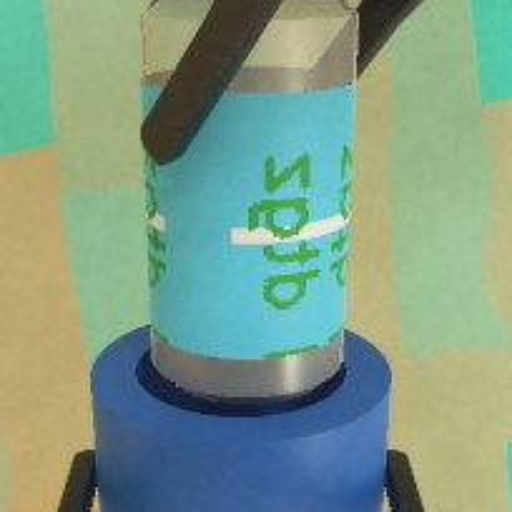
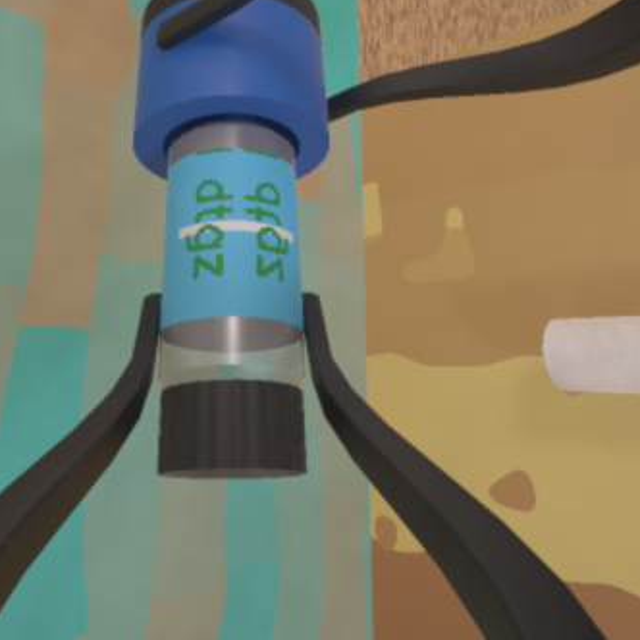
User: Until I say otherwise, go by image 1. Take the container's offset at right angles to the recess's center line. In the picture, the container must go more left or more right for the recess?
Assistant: More left
